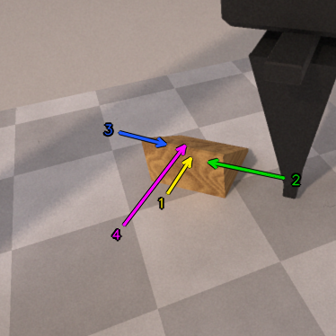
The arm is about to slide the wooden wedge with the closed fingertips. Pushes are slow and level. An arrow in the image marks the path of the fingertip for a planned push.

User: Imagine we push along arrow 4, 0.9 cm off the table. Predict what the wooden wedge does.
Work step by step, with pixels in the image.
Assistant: The push goes from (124, 224) to (184, 146).
In the image, it goes mostly up.
The center of mass is at (196, 158).
The push's line passes left of the center of mass.
Pushing up, left of the center of mass, turns it clockwise.
Answer: It slides, and turns clockwise by about 60° (seen from above).
